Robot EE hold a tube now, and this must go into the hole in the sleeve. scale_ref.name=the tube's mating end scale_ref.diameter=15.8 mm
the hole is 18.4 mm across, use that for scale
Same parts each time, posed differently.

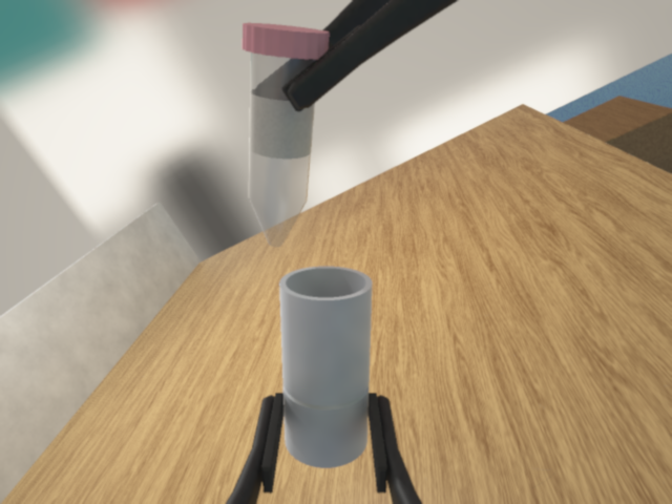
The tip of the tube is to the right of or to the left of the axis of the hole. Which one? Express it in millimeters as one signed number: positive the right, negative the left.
-12.5
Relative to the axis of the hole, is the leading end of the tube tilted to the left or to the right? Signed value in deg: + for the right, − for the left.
-5
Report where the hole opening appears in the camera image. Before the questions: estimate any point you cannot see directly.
(325, 281)
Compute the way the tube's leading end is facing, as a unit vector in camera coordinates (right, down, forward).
[-0.10, 0.88, 0.47]

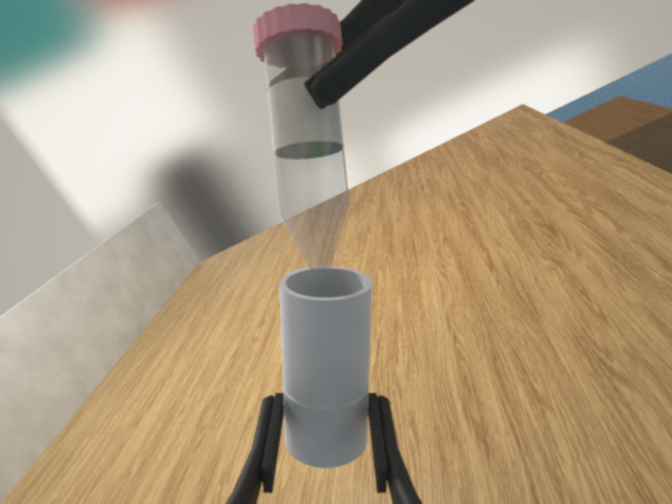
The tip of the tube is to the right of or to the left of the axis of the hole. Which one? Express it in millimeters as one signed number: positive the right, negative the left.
-1.1
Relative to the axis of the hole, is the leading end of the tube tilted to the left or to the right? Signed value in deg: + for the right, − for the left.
6
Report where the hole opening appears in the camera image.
(325, 281)
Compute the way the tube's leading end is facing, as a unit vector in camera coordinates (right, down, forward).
[0.10, 0.99, -0.03]

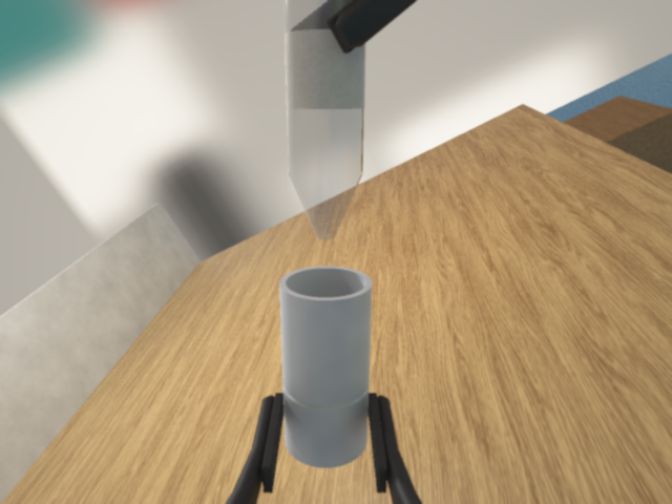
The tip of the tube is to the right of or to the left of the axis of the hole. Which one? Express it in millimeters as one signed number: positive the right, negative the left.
0.0
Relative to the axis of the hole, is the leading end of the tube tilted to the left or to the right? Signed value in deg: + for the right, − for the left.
0
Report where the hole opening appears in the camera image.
(325, 281)
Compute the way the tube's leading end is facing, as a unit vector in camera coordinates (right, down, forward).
[0.00, 0.95, 0.31]

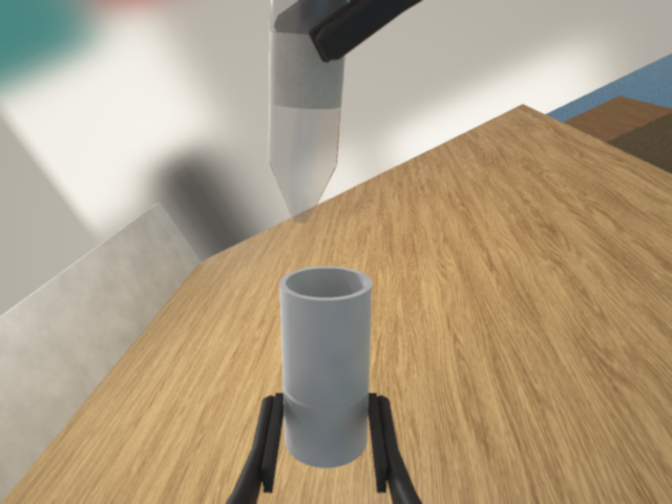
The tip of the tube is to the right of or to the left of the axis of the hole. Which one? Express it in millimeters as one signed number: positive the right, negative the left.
-5.8
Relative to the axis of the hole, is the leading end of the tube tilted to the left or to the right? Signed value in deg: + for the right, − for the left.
-3
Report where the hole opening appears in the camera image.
(325, 281)
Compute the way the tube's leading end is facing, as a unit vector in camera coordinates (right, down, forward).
[-0.07, 0.90, 0.43]

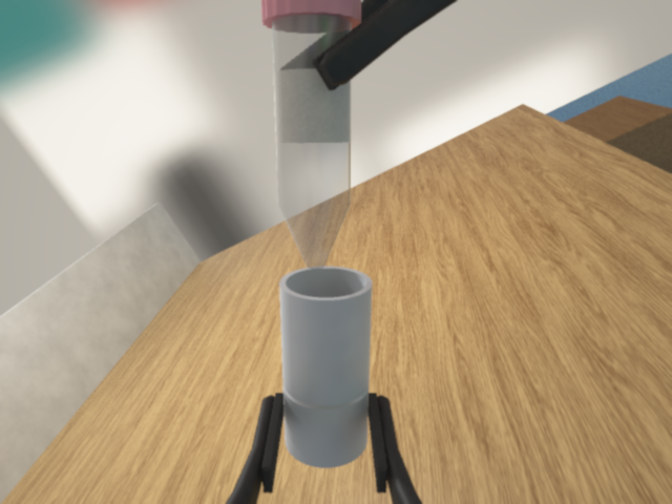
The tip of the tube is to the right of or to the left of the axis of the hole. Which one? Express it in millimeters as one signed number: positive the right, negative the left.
-2.4
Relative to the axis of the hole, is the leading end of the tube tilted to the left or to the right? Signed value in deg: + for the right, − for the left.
0
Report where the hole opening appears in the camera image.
(325, 281)
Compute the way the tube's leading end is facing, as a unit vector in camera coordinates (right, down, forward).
[0.01, 0.97, 0.24]

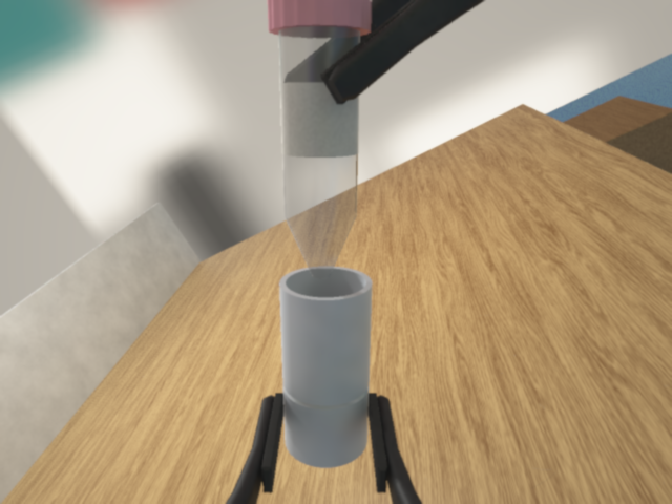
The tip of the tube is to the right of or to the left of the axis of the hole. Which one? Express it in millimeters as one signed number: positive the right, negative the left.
-1.1
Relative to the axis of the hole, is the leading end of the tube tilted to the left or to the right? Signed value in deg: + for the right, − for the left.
0
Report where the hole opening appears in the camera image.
(325, 281)
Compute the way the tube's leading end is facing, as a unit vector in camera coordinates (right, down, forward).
[0.00, 0.95, 0.31]
